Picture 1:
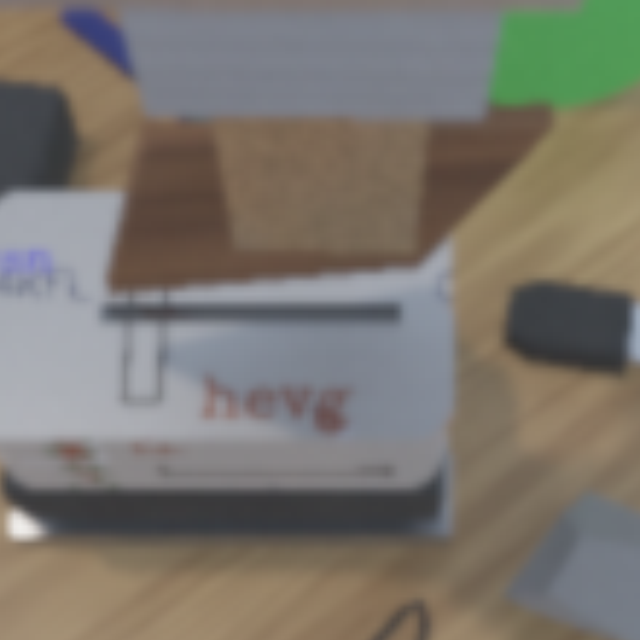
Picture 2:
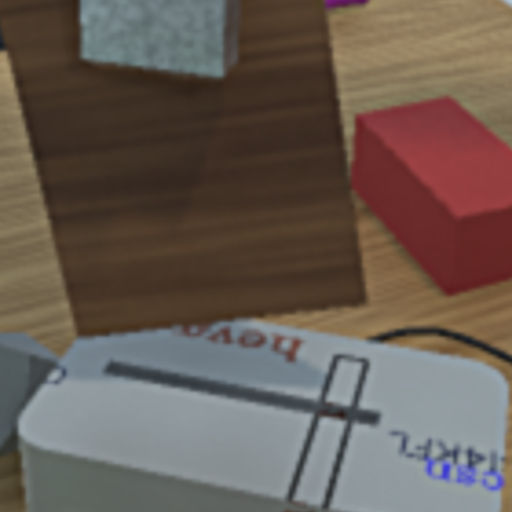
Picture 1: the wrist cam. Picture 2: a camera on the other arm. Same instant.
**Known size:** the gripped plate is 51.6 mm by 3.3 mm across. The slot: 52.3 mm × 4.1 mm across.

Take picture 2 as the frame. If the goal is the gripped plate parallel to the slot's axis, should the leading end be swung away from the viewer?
Yes

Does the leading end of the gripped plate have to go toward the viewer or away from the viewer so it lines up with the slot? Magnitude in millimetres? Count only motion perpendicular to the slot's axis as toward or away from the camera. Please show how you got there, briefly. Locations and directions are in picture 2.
Picture 2: leading end at [221, 318], slot at [239, 392]
Picture 1: leading end at [266, 272], slot at [251, 313]
Let g be the gap along the axis, d the offset away from picture 2's camera, and s the offset to the right in picture 2
s ≈ -3.5 mm
In picture 2 it looks 12.7 mm out along the axis: 0.78 g + 0.63 d + 0.01 s = 12.7
In picture 1 it looks 6.0 mm out along the axis: 0.4 g - 0.91 d - 0.08 s = 6.0
Solving: g = 15.8 mm, d = 0.7 mm
Final answer: Toward, 0.7 mm

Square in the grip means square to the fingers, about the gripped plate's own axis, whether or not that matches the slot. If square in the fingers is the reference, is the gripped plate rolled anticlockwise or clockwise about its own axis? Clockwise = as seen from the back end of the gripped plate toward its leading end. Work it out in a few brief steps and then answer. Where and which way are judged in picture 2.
Across its leading end, its midline runs from [80, 335] to [367, 301]
Square in the fingers, that would run from [90, 323] to [364, 314]
So it's rolled about 11° anticlockwise
Final answer: Anticlockwise

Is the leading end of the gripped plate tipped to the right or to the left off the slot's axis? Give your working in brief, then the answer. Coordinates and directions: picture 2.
Leading end at [221, 318]
30 mm back along its center line: [190, 155]
If it were straight, that would be at [224, 165]
The difference has a component of 36.0 px to the left
At about 6.13 px/mm, that's 36.0 / 6.13 = 5.9 mm
Its back end leans asin(5.9 / 30) = 11° that way, so its leading end points to the right
Final answer: Right

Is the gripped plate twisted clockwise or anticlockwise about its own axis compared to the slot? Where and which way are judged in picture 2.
Anticlockwise

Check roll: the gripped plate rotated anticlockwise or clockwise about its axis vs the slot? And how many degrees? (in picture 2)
Anticlockwise, 10 degrees
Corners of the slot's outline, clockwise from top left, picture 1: [100, 301], [401, 302], [402, 324], [99, 323]
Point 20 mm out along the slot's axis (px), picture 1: [243, 263]
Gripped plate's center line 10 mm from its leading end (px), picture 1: [278, 253]
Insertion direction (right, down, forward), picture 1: [-0.02, 0.37, 0.93]
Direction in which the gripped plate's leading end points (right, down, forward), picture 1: [-0.26, 0.24, 0.94]
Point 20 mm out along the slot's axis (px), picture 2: [242, 301]
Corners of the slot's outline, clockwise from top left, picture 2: [109, 360], [381, 412], [378, 427], [101, 373]
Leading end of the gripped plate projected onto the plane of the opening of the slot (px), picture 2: [220, 390]
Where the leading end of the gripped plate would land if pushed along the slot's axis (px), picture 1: [271, 311]

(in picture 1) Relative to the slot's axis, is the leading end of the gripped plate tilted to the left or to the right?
Left

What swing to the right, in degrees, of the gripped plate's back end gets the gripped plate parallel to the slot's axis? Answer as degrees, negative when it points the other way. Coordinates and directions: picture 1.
-12
